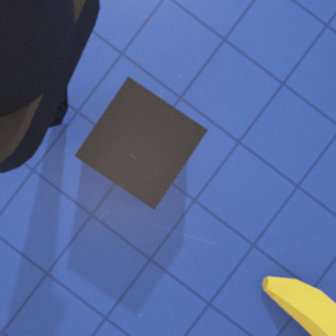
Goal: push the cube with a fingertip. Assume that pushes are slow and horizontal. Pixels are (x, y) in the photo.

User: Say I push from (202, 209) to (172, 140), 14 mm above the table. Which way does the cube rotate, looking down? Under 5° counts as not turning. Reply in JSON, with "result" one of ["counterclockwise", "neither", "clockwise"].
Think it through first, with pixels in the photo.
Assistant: In the photo, it goes mostly up.
The center of mass is at (138, 146).
The push's line passes right of the center of mass.
Pushing up, right of the center of mass, turns it counterclockwise.
Answer: {"result": "counterclockwise"}
